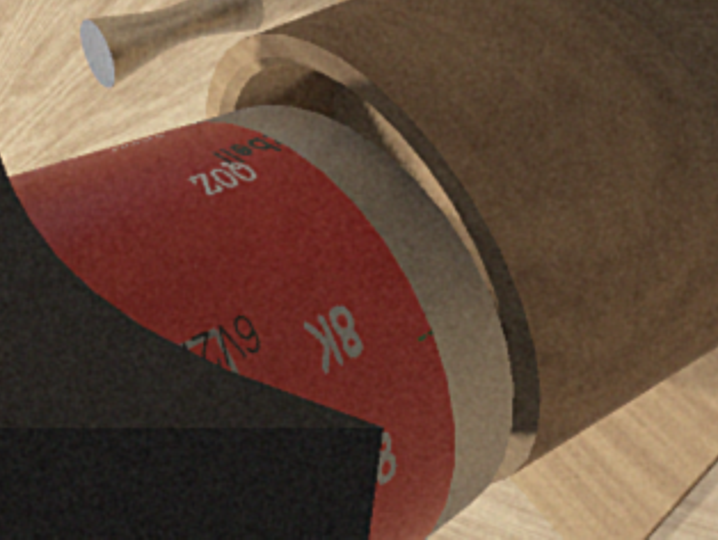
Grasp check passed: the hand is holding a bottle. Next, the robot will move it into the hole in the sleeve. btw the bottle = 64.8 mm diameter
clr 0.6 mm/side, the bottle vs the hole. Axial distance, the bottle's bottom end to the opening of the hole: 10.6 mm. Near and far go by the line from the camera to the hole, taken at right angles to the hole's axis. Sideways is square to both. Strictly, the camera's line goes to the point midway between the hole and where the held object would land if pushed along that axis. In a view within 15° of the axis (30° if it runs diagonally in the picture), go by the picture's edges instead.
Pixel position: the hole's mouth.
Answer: (334, 246)
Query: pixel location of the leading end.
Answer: (316, 298)
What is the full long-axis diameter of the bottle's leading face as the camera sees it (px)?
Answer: 425
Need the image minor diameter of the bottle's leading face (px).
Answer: 261
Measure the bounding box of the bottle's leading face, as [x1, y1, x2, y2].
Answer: [187, 114, 505, 499]
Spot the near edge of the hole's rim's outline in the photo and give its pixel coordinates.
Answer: (434, 192)
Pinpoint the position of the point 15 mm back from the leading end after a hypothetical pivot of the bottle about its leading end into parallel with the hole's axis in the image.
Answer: (239, 337)
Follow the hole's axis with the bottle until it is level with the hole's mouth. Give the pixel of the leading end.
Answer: (367, 273)
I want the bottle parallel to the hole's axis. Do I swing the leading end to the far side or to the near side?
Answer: Near side
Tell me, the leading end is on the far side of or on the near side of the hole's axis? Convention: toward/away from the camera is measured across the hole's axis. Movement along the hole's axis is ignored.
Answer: Near side
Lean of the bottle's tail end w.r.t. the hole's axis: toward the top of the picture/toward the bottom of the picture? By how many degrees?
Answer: 1 deg up
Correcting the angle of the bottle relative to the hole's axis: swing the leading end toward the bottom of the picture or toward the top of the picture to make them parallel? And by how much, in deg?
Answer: 1 deg up
